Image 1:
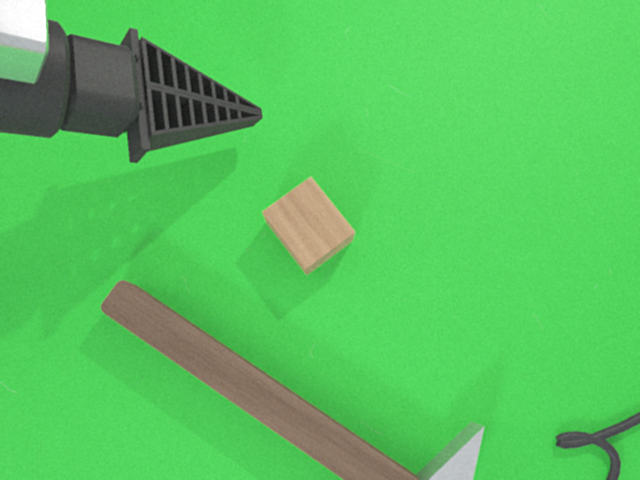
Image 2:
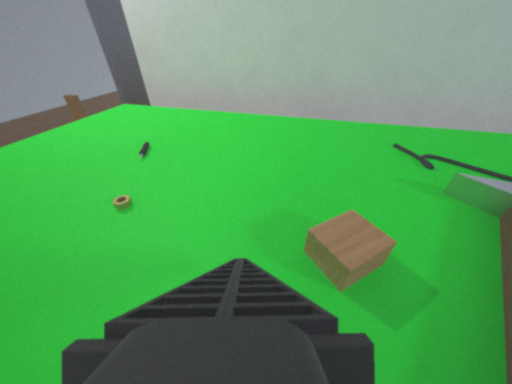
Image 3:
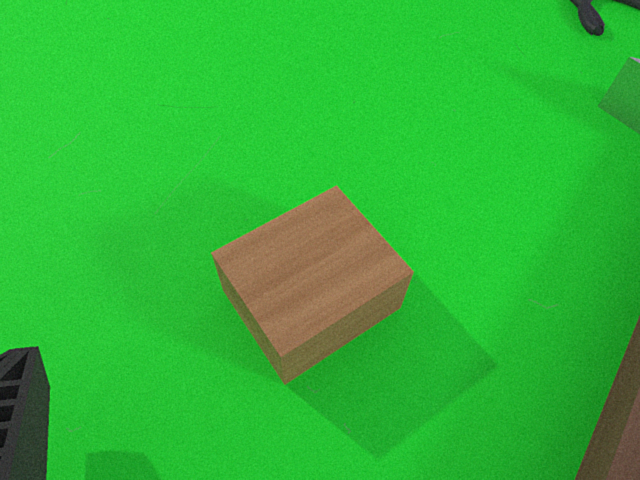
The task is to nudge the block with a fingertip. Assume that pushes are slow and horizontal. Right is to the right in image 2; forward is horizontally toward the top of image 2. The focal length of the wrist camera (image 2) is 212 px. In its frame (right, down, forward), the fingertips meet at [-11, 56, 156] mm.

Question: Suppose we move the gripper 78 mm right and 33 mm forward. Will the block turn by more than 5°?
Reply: Yes
